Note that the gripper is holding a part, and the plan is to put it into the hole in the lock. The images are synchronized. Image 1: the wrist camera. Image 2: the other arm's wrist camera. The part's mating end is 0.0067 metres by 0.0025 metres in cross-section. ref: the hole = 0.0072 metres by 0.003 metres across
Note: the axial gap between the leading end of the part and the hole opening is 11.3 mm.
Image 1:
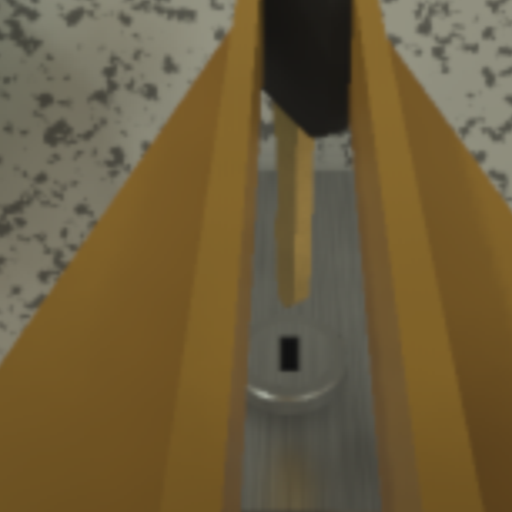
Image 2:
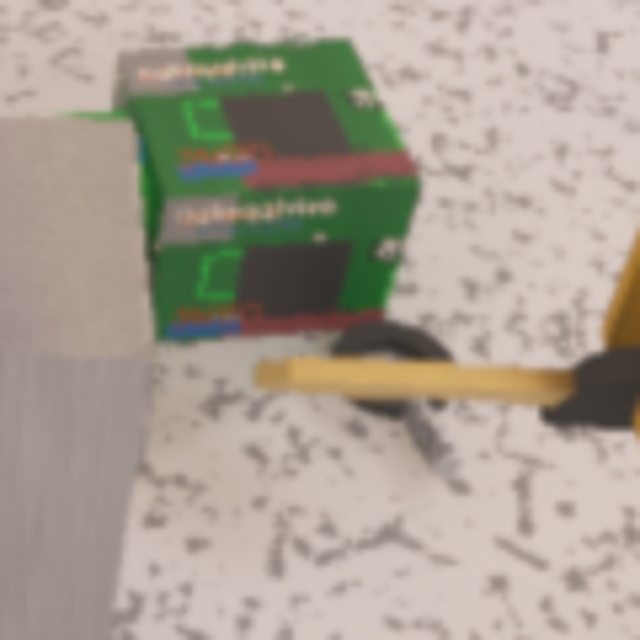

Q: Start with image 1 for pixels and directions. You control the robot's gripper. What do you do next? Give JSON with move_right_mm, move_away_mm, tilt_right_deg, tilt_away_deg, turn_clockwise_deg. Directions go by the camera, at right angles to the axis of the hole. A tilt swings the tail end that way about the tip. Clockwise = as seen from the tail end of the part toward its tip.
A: {"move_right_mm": -0.1, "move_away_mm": 1.7, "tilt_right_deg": 0, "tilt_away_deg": 0, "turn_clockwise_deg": 28}

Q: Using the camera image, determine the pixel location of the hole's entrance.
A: (289, 353)

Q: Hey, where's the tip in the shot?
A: (290, 301)

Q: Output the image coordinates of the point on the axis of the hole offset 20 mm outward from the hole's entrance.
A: (290, 243)

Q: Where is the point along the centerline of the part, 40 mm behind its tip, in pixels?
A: (294, 49)

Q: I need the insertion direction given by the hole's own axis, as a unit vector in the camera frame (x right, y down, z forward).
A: [-0.02, 0.91, 0.42]

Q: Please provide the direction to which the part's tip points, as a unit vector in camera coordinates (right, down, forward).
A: [-0.02, 0.91, 0.42]

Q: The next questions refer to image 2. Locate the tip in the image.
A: (255, 375)

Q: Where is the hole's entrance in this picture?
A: (145, 382)

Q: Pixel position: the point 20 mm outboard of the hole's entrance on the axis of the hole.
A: (335, 389)

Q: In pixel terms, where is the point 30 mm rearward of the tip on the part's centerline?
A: (544, 387)

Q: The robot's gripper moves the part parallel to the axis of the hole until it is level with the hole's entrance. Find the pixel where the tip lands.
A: (147, 371)

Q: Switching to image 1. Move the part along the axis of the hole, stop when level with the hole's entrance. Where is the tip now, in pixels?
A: (289, 362)
